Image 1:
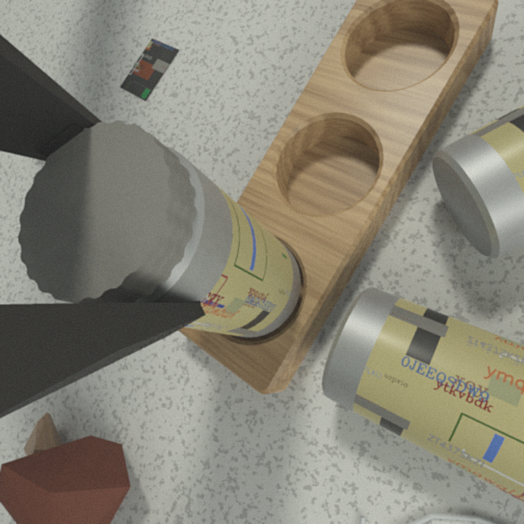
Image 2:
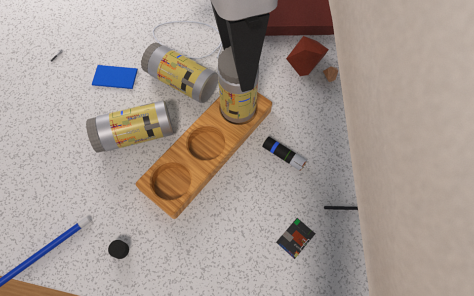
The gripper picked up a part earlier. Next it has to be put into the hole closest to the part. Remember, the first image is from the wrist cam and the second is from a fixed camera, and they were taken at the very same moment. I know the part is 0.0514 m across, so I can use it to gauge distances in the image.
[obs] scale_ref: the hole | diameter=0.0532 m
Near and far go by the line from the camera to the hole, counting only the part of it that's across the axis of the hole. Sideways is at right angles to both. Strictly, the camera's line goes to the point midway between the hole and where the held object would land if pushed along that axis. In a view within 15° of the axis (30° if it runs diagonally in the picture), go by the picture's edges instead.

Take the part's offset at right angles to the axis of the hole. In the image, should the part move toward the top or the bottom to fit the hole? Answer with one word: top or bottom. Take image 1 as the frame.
bottom
